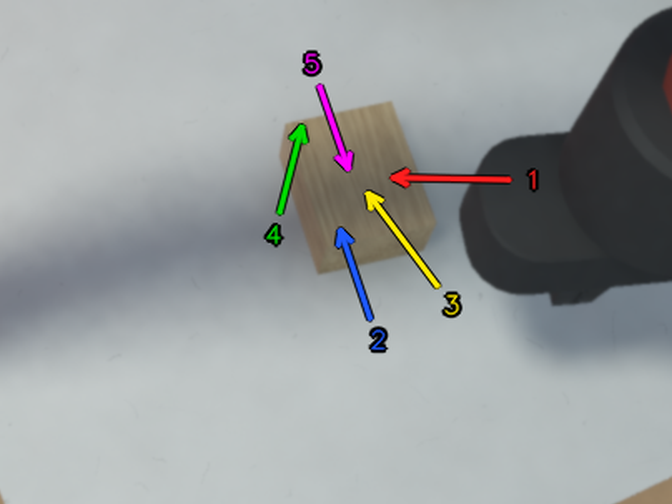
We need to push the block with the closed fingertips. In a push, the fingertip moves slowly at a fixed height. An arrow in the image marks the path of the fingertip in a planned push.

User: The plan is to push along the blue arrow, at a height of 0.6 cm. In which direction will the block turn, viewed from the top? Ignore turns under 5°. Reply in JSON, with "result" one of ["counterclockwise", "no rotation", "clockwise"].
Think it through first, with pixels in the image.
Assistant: The push goes from [370, 318] to [340, 230].
In the image, it goes mostly up.
The center of mass is at [354, 187]. Projected to the push's height, it's at [351, 197].
The push's line passes left of the center of mass.
Pushing up, left of the center of mass, turns it clockwise.
Answer: {"result": "clockwise"}
